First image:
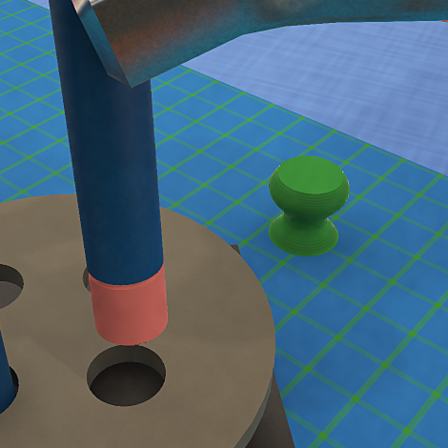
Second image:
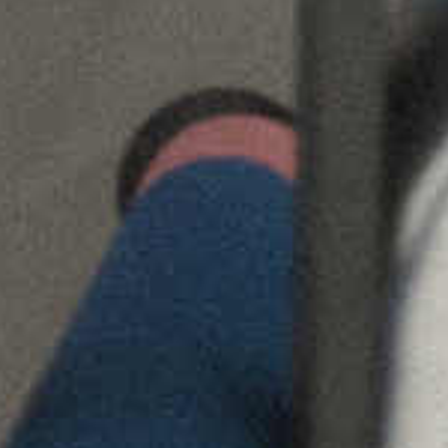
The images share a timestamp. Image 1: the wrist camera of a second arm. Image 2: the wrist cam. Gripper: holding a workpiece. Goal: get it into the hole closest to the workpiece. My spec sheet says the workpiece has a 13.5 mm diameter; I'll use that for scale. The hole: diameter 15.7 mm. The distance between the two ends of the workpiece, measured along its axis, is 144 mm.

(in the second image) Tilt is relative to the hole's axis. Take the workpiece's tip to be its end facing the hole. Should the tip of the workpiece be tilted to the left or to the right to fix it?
The tip should be tilted to the left.
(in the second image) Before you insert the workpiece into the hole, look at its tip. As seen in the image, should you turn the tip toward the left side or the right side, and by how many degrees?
The left side, 7 degrees
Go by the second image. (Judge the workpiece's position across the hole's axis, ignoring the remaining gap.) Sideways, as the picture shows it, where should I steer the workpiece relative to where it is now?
Further left
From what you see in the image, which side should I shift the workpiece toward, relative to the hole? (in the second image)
The left
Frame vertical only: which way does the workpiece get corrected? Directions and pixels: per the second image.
Toward the bottom
